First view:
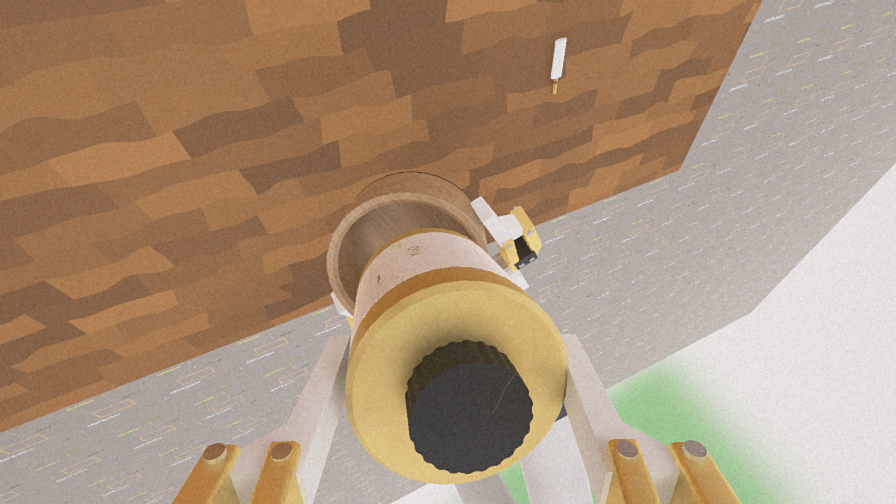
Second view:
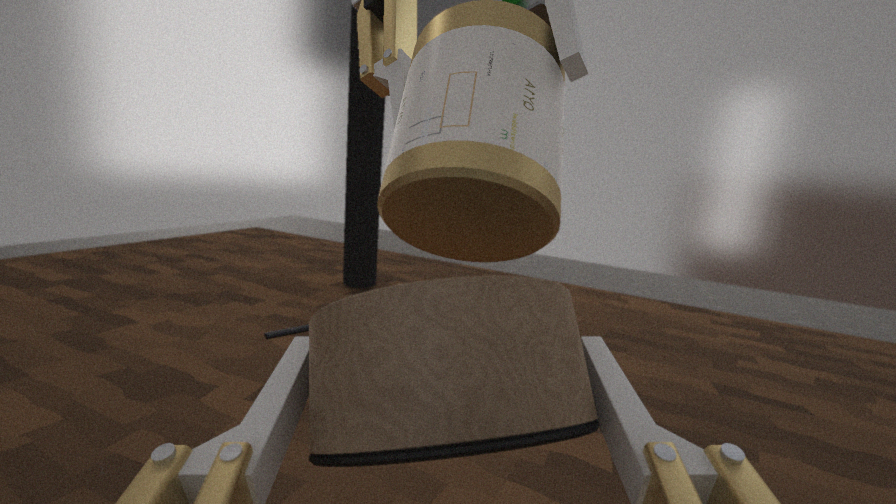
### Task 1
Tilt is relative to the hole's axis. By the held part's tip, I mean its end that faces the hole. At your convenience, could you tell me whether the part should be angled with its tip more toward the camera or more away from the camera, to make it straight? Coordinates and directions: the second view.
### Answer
Away
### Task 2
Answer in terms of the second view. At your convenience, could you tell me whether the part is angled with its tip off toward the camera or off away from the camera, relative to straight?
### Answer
Toward
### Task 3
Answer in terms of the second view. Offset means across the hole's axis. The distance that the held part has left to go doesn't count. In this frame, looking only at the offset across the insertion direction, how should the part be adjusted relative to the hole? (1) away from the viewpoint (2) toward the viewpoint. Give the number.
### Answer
1
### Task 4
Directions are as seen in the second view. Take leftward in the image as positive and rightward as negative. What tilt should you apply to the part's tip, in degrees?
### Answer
-14°
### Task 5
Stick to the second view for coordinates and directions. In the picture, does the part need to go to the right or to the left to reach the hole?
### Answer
It needs to go to the left.
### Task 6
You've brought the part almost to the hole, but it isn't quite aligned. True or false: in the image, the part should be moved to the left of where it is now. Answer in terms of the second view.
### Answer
True
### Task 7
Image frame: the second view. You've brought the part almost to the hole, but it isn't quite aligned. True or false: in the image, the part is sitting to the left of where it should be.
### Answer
False
